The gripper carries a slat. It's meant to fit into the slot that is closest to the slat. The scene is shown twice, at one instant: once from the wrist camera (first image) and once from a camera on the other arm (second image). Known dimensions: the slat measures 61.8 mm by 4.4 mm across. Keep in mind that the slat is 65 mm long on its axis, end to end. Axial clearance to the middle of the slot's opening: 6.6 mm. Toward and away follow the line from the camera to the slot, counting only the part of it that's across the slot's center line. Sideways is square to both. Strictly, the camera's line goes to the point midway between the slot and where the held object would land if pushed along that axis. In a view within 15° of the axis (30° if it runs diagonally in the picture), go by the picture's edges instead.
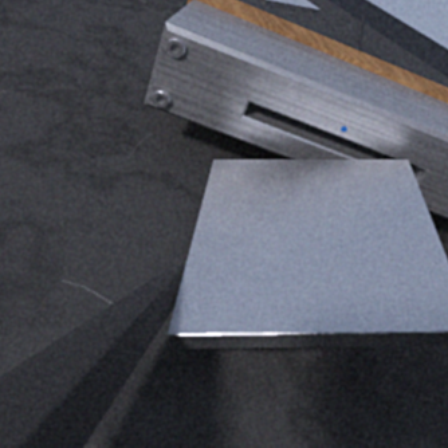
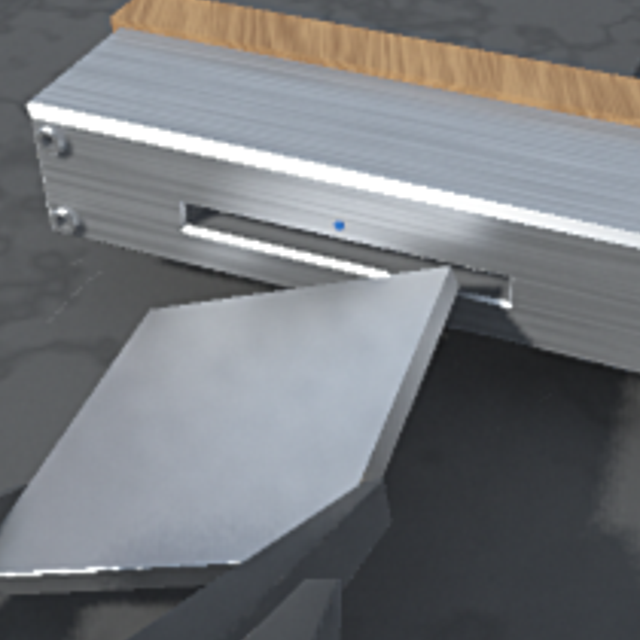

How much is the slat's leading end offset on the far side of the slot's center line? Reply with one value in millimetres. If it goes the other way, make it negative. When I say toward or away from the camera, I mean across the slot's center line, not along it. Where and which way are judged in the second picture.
8.9

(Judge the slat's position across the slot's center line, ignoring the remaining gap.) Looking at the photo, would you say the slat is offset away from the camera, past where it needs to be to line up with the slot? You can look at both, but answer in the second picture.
Yes

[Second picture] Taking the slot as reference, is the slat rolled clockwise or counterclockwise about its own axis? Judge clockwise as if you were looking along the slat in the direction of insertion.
counterclockwise

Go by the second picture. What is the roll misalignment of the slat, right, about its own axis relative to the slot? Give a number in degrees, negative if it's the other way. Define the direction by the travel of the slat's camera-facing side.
-21

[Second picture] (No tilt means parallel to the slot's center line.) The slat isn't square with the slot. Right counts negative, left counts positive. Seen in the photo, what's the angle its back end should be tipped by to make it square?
5°
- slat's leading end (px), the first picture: [311, 165]
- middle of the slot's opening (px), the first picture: [336, 144]
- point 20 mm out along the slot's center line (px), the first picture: [336, 177]
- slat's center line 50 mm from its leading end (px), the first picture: [319, 284]
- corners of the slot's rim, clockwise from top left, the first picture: [248, 102], [426, 171], [418, 183], [243, 116]
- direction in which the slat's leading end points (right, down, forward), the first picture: [-0.03, -0.49, 0.87]
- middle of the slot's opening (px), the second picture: [340, 253]
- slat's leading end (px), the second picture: [297, 298]
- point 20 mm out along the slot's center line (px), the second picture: [293, 320]
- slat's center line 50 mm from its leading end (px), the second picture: [184, 502]
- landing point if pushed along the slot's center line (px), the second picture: [313, 276]
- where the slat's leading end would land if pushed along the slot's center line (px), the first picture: [312, 155]
